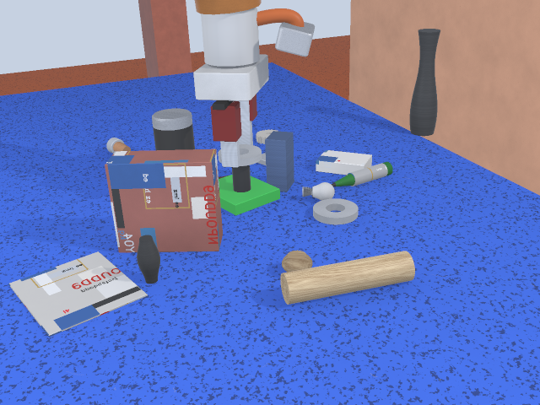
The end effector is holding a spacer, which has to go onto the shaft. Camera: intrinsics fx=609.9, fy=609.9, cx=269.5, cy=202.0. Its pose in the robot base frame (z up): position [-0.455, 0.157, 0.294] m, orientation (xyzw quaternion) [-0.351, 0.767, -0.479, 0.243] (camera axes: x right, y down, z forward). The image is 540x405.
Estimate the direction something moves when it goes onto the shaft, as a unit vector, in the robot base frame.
[0.00, 0.00, -1.00]
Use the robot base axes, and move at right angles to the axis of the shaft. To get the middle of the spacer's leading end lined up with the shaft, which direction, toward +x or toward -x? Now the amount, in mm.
0.1 mm -x
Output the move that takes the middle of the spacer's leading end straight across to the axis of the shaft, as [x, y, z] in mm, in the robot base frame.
[-0.1, 0.0, 0.0]
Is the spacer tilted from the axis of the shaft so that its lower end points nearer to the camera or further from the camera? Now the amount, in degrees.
0°
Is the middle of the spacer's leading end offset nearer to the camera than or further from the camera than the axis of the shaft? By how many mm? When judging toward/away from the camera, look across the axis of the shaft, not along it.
Hard to tell from this view: somewhere between 6.0 mm nearer and 7.0 mm further. A closer look or another angle would help.
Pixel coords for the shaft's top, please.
(240, 166)
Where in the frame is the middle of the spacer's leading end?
(240, 158)
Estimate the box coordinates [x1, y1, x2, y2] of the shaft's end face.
[231, 163, 249, 170]
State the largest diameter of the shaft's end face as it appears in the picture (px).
18
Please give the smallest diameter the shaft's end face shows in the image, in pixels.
7
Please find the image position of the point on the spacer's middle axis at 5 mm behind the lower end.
(239, 154)
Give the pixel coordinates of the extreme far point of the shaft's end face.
(240, 163)
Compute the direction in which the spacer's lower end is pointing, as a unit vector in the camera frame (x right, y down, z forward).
[0.04, 0.91, 0.42]
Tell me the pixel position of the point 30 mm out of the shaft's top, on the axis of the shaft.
(239, 141)
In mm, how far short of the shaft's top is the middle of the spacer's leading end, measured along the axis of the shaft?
9.8 mm
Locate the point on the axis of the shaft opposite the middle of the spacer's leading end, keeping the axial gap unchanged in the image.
(240, 158)
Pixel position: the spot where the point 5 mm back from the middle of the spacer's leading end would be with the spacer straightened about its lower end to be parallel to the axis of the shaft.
(239, 154)
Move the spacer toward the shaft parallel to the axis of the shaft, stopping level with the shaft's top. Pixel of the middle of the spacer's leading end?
(240, 166)
